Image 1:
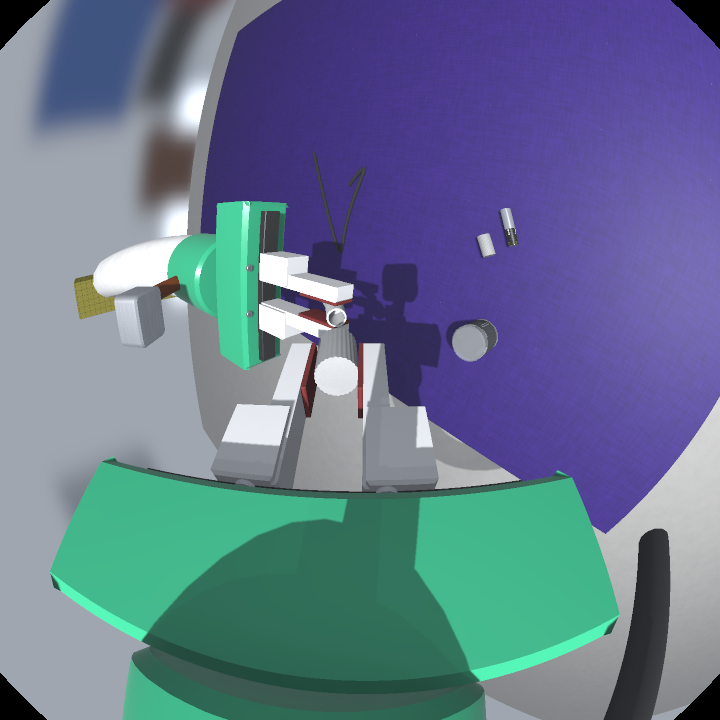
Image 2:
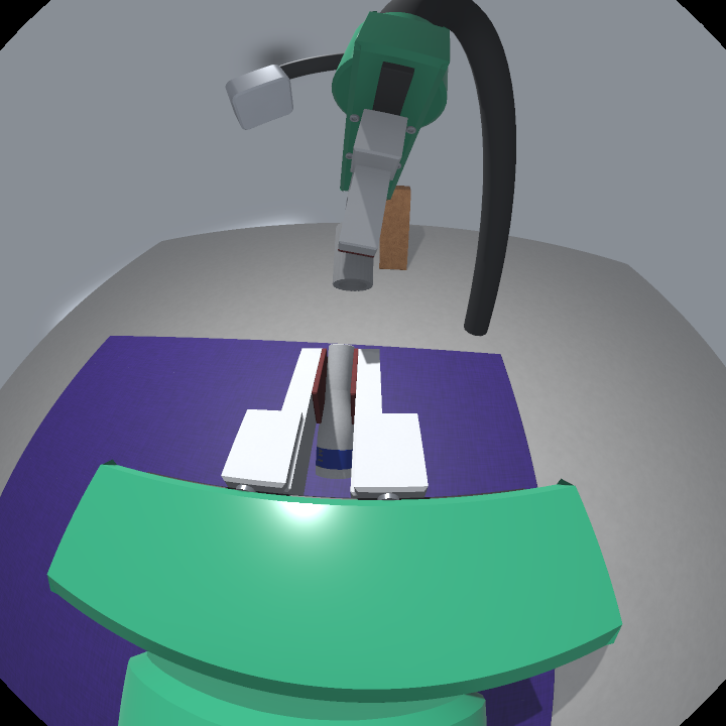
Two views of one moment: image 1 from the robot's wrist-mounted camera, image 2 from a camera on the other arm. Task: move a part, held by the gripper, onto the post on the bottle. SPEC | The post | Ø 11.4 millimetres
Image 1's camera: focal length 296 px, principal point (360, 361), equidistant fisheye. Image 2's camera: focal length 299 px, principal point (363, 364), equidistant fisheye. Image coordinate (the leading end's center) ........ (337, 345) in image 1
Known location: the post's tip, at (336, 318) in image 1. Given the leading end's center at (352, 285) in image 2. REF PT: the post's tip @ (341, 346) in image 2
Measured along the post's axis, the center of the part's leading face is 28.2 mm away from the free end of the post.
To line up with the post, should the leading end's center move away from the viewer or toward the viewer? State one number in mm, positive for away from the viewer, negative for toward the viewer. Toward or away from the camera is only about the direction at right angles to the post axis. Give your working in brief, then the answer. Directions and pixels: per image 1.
Image 1: leading end at (337, 345), post at (336, 318)
Image 2: leading end at (352, 285), post at (341, 346)
Let g be the gap along the axis, d the offset away from image 1's camera, and s the offset to the right in image 1
s ≈ -2.0 mm
In image 1 it looks 13.0 mm out along the axis: 0.38 g + 0.92 d + 0.01 s = 13.0
In image 2 it looks 27.9 mm out along the axis: 0.98 g - 0.03 d - 0.2 s = 27.9
Solving: g = 28.1 mm, d = 2.5 mm
So: -2.5
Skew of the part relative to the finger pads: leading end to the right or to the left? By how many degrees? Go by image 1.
left, 4°
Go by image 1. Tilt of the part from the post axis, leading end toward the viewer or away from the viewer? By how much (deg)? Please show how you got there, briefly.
If it were straight, the part would be seen about 28° from end-on
It's seen about 26° from end-on
Its tail end leans 28 - 26 = 2° toward the viewer, so its leading end points away from the viewer
So: away, 2°
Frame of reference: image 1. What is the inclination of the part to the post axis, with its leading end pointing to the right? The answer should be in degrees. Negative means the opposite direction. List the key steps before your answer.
Leading end at (337, 345)
20 mm back along its center line: (337, 365)
If it were straight, that would be at (341, 367)
The difference has a component of 3.7 px to the left
At about 2.36 px/mm, that's 3.7 / 2.36 = 1.6 mm
Its tail end leans asin(1.6 / 20) = 5° that way, so its leading end points to the right
So: 5
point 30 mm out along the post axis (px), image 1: (341, 341)
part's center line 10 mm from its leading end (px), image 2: (353, 265)
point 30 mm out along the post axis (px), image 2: (346, 282)
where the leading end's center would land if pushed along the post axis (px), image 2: (348, 346)
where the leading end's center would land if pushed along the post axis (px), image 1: (333, 322)
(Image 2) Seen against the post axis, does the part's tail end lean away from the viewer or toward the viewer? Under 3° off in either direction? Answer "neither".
toward
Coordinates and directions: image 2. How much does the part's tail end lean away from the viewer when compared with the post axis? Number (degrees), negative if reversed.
-5
